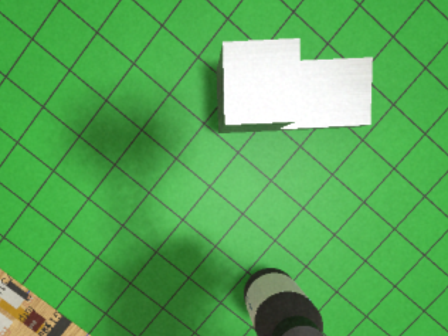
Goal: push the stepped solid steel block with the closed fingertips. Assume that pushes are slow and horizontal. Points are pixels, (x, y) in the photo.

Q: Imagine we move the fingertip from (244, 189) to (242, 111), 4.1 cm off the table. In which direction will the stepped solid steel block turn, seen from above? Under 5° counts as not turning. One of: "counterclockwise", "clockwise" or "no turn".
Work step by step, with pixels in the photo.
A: In the photo, it goes mostly up.
The center of mass is at (273, 93). Projected to the push's height, it's at (278, 89).
The push's line passes left of the center of mass.
Pushing up, left of the center of mass, turns it clockwise.
Answer: clockwise
